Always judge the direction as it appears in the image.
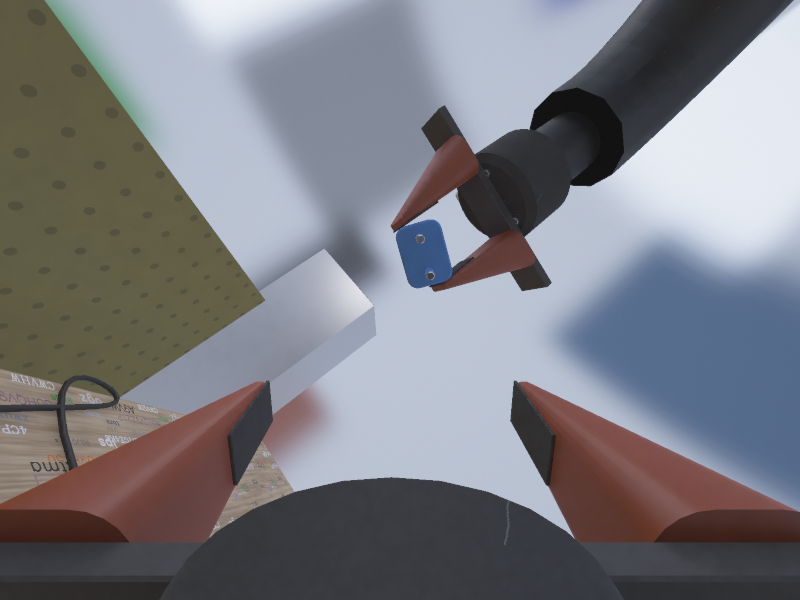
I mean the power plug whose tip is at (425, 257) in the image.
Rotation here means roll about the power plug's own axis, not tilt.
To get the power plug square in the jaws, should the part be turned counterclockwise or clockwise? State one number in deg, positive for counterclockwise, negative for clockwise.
+17.9
